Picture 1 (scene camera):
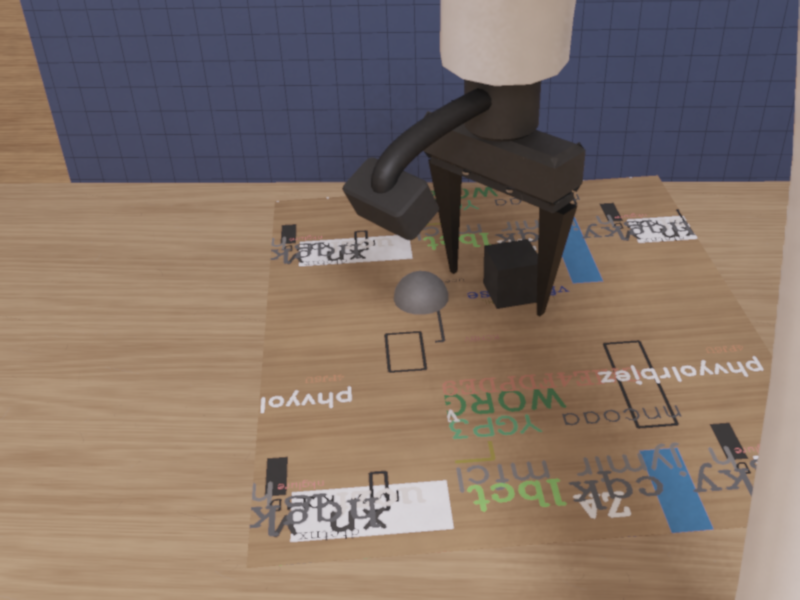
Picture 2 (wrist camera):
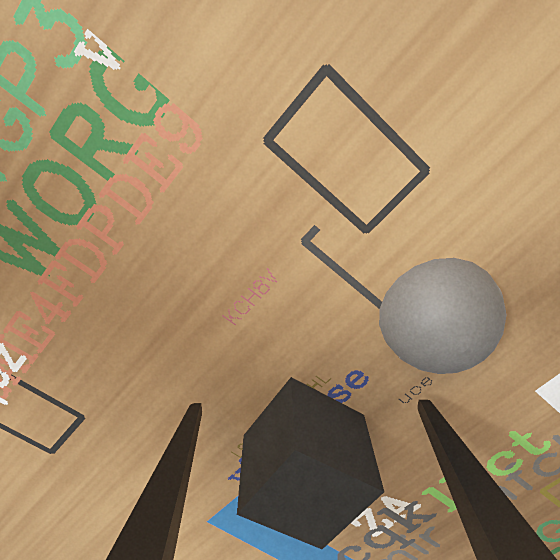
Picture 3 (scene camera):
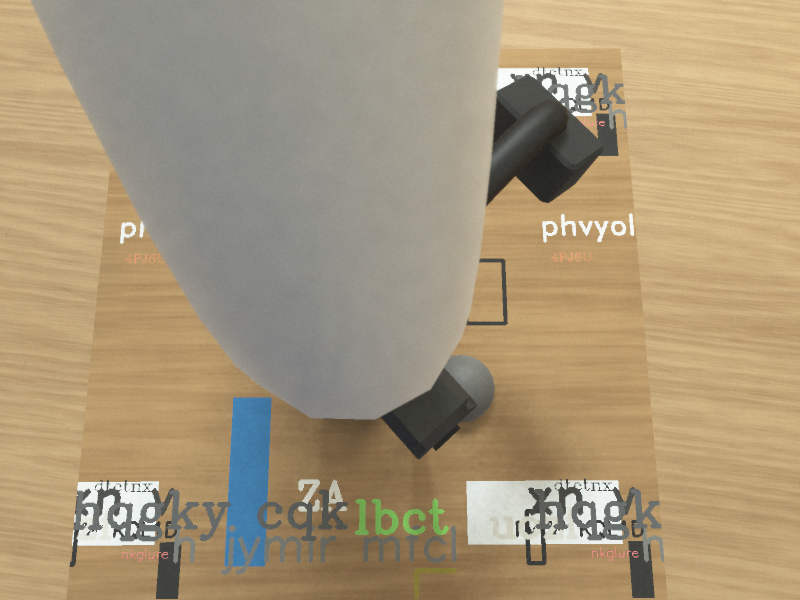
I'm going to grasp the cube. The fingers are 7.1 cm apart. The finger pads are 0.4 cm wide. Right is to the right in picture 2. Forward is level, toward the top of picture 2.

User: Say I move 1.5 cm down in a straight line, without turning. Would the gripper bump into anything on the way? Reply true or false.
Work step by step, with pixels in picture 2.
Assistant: Path of the gripper's tip: [310, 405] to [306, 375]
Height above the table: 0.7 cm to -0.8 cm
After 0.8 cm, a finger hits the table at [411, 383].
Answer: true
